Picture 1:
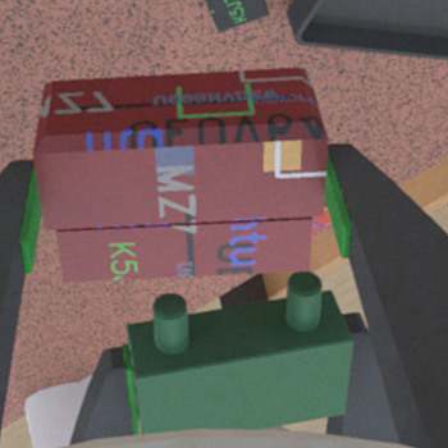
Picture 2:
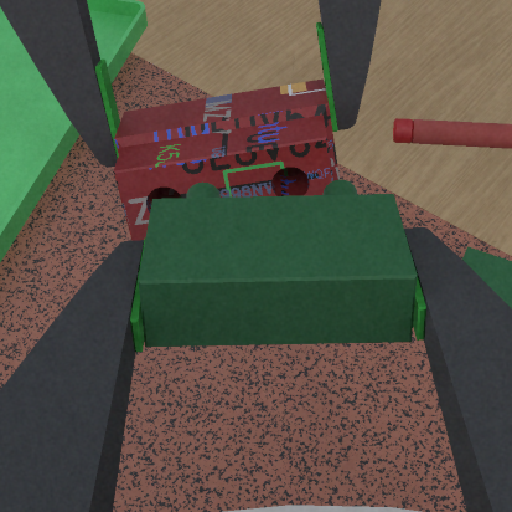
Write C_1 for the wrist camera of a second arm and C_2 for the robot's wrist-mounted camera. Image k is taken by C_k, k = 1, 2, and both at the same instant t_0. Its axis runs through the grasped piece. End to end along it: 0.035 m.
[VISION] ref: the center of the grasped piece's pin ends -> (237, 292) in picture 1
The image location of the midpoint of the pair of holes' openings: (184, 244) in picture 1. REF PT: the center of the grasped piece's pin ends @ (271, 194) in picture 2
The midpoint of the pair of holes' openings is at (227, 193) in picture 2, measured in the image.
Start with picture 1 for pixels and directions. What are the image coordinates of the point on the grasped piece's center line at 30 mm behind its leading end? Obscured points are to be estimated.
(237, 390)
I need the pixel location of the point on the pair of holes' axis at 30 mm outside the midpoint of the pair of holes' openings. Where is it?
(190, 357)
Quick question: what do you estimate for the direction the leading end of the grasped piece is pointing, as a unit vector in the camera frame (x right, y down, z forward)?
[-0.06, -0.79, -0.61]
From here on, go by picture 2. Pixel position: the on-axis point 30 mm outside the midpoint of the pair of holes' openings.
(221, 273)
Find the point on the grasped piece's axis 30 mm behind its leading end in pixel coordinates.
(276, 291)
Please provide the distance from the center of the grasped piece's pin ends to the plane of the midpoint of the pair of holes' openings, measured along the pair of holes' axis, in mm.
9.5 mm
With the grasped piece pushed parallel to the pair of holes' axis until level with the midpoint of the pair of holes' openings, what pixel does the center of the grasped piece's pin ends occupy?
(270, 172)
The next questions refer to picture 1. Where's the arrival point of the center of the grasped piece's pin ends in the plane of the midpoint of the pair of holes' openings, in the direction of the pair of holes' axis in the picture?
(237, 254)
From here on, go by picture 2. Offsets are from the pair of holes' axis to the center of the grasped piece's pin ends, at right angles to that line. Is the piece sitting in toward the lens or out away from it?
in
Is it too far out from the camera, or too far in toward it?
Too far in toward the camera, 4.8 mm.
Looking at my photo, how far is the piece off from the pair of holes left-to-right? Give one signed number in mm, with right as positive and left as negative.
+8.5 mm
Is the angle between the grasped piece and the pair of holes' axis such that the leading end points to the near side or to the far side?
Near side
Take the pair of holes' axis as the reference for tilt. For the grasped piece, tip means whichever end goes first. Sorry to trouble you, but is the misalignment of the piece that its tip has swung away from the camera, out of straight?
No
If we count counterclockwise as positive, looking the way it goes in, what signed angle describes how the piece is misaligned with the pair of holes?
-9°
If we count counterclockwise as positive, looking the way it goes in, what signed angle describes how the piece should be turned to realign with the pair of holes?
9°
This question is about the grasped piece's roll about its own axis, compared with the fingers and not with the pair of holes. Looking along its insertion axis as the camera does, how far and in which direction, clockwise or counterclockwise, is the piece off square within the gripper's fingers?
It's 2° clockwise off square in the fingers.
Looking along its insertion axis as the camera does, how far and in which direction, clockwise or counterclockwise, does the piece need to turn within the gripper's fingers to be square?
It needs to turn 2° counterclockwise in the fingers.
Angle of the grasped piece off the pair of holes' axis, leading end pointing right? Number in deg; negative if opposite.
-1
